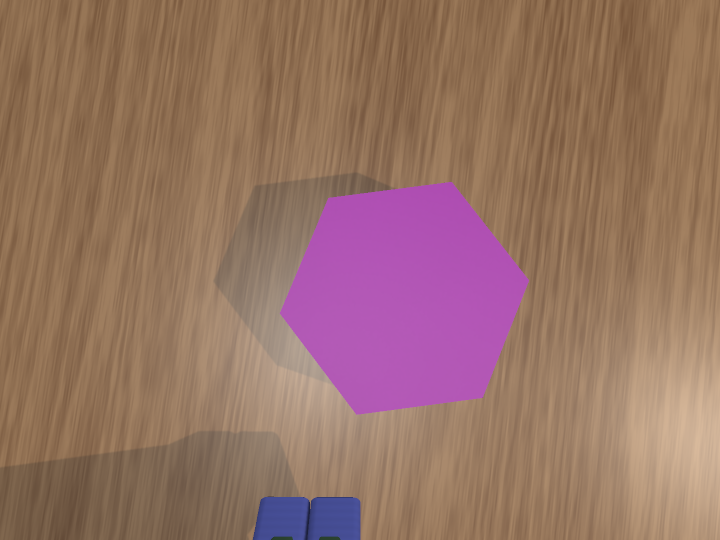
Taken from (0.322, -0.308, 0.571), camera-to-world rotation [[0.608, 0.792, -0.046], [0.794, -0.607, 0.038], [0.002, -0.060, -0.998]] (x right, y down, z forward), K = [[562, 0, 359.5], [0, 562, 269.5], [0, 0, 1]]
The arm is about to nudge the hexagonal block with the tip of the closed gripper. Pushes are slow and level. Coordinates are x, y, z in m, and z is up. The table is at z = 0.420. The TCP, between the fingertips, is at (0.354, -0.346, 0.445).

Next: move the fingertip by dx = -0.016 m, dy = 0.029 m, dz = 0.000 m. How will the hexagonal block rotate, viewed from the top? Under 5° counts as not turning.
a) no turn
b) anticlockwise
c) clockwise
a

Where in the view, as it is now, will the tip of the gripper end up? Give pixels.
(371, 384)
